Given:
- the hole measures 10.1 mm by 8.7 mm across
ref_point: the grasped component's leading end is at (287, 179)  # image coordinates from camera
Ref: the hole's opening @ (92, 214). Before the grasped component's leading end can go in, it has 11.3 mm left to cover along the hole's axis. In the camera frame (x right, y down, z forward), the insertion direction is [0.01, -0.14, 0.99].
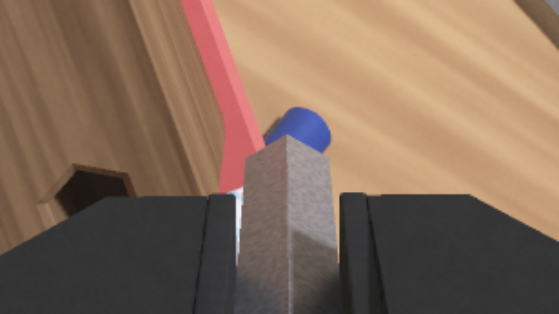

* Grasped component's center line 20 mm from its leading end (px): (288, 254)
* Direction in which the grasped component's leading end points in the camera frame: [0.01, -0.14, 0.99]
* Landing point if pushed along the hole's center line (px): (287, 144)
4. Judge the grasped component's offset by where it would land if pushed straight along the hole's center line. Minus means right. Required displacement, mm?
20 mm
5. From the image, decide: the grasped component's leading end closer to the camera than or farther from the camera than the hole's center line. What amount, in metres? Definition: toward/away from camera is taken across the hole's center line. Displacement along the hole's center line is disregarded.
0.012 m closer
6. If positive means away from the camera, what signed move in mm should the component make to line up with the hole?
+12 mm
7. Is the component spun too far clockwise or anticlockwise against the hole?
clockwise
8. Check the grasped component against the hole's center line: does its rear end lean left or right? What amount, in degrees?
0°
